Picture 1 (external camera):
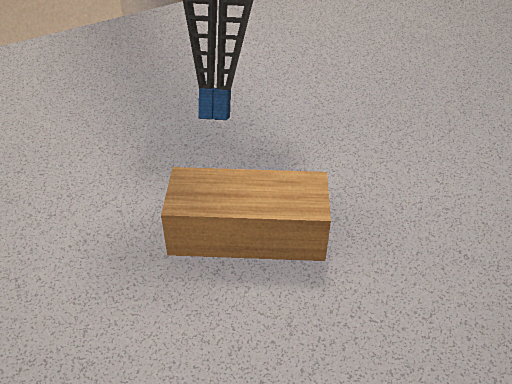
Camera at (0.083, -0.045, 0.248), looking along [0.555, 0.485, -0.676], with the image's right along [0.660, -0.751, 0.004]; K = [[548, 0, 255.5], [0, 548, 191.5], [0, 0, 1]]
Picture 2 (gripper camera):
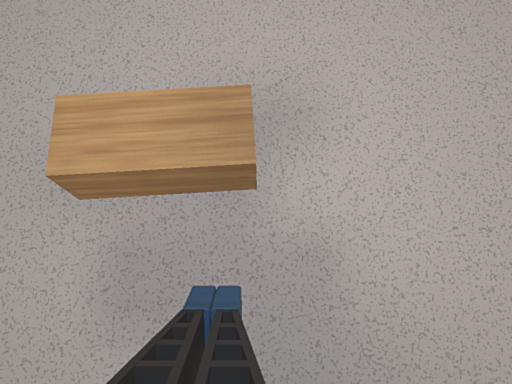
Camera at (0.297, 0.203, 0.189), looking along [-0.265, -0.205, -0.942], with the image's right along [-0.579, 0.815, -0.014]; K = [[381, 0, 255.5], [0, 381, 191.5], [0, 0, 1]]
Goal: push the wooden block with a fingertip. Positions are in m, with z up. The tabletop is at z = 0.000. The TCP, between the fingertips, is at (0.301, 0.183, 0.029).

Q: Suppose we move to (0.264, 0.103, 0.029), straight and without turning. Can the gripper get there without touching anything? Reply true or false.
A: false
